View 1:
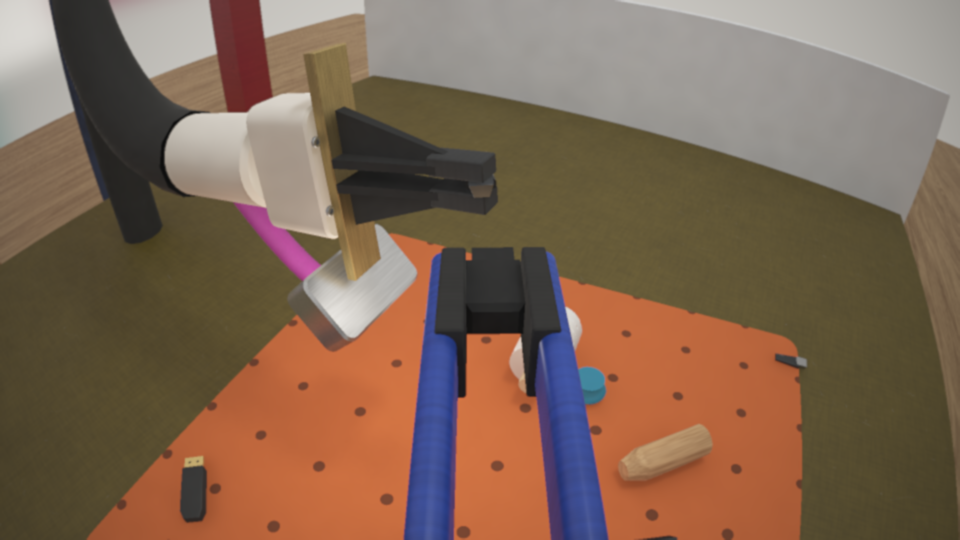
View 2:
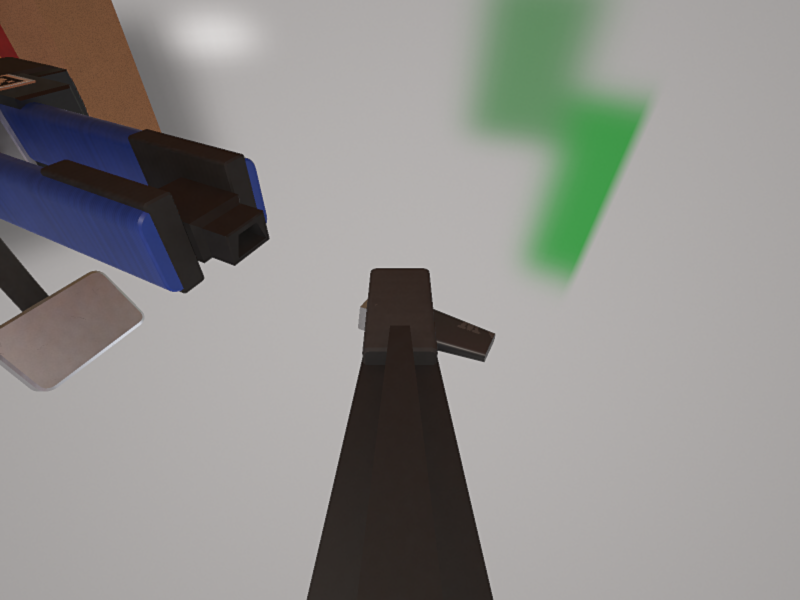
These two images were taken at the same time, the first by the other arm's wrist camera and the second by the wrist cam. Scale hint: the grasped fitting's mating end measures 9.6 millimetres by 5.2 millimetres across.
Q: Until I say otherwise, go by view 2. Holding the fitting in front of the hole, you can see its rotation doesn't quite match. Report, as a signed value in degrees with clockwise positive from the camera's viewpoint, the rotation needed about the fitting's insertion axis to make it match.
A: -3.2 degrees

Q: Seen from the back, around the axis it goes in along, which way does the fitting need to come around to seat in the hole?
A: Counterclockwise

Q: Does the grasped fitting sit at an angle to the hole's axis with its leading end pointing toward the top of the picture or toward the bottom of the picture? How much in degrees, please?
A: 2.2° down

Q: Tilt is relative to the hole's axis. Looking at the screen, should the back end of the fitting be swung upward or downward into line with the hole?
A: downward

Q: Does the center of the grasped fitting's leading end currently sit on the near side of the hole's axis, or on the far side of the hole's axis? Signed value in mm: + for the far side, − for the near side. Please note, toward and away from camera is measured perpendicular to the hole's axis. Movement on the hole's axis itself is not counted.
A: 2.5

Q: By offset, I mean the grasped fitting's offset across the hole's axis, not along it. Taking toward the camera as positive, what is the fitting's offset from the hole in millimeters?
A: -2.5 mm

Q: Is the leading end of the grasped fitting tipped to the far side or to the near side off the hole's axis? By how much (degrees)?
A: 3.6° to the far side

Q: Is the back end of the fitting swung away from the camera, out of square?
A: No

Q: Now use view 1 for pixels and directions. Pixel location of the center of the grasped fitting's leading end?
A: [481, 191]

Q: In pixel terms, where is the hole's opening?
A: [492, 257]

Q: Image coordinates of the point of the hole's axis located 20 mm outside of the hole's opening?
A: [490, 226]

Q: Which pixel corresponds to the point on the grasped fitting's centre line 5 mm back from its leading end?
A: [481, 186]

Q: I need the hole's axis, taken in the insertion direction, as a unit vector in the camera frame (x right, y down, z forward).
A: [0.00, 0.58, -0.82]

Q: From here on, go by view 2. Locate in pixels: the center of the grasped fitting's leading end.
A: [367, 307]

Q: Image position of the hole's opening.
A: [250, 238]

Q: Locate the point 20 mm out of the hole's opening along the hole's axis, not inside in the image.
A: [315, 260]

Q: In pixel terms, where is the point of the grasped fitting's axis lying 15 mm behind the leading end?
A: [425, 326]

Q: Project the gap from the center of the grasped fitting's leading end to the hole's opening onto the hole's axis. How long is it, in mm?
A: 35.8 mm

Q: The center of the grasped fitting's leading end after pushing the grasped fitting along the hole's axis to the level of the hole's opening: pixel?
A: [248, 263]

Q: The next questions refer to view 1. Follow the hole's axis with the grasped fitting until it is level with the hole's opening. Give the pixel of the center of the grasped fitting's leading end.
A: [483, 242]
